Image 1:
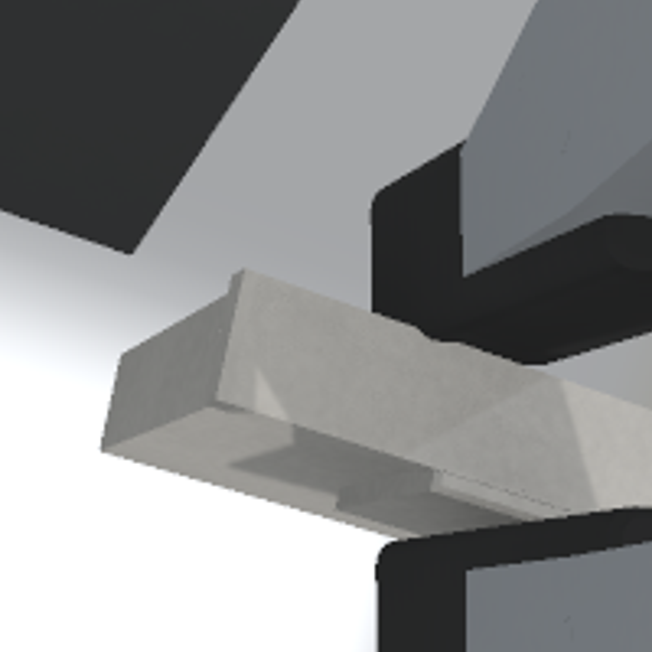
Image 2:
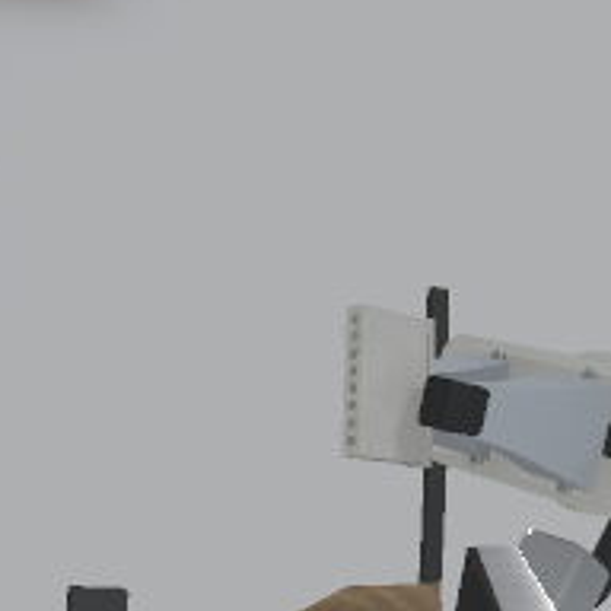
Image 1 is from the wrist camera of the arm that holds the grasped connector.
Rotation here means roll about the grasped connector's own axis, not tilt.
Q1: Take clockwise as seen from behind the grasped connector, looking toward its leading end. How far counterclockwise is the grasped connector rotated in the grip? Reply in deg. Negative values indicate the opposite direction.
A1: -14
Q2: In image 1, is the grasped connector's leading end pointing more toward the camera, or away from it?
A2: Away
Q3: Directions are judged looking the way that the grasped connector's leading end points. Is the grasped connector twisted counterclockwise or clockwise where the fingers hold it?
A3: Clockwise
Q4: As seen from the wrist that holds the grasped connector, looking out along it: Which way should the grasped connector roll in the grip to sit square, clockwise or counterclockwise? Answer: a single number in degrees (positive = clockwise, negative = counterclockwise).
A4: -14
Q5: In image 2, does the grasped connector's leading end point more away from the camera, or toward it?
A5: Toward
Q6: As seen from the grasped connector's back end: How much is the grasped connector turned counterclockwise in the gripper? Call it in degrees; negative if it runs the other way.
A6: -14
